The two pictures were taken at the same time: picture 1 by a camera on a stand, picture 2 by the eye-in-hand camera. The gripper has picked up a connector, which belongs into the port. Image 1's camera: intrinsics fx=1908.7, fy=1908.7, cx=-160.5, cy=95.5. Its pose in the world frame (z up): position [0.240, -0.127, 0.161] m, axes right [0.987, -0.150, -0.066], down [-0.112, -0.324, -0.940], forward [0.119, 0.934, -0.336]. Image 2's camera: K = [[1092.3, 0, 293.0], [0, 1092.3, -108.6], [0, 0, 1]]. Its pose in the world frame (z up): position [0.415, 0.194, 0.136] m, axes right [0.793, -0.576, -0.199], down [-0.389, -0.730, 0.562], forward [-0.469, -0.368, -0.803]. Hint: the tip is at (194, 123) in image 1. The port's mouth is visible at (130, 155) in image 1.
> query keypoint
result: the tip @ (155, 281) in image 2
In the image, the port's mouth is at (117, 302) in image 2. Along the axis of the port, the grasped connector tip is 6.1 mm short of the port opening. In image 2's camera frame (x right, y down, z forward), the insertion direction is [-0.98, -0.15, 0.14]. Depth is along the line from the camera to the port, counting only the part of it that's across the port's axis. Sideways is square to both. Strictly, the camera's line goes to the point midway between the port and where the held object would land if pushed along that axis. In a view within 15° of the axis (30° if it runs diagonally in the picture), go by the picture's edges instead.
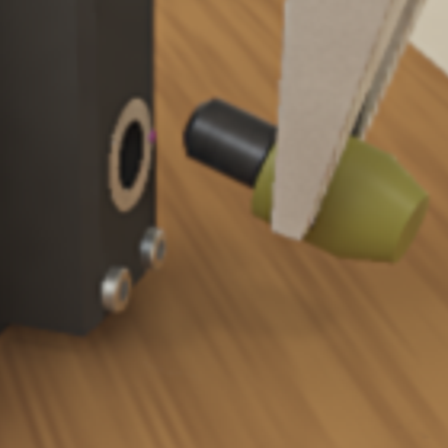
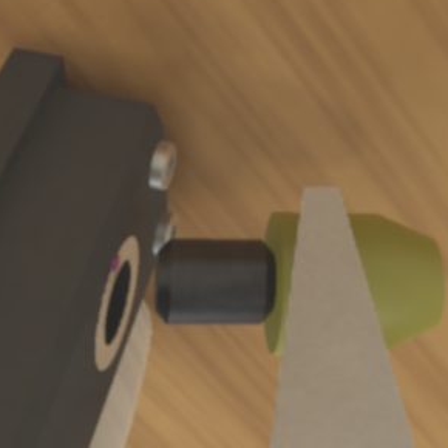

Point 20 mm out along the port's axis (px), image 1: (267, 173)
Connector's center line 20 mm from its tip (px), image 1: (318, 184)
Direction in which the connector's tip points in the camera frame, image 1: [-0.79, -0.42, 0.45]
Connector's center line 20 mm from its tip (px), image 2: (320, 281)
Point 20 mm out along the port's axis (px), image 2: (272, 334)
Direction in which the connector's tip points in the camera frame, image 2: [-0.98, -0.06, -0.17]
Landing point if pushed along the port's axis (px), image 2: (107, 271)
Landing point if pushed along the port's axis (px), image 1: (154, 118)
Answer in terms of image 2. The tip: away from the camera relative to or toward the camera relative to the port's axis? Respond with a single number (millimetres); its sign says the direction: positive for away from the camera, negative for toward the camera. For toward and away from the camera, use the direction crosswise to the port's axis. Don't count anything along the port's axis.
-9.1
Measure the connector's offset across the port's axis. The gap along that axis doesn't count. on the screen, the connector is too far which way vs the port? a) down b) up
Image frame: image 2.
b
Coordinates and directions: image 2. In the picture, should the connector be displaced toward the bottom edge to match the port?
Yes
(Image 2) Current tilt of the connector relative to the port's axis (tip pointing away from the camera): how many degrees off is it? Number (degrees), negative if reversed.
-15
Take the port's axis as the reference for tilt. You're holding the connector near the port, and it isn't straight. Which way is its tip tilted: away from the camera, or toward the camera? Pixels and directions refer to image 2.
toward
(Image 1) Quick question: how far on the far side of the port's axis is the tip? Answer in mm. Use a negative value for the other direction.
7.9
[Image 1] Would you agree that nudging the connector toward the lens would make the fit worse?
No
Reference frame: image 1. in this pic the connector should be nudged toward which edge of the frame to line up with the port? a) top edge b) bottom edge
b
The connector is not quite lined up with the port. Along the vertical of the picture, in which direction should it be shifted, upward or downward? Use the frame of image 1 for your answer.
Downward
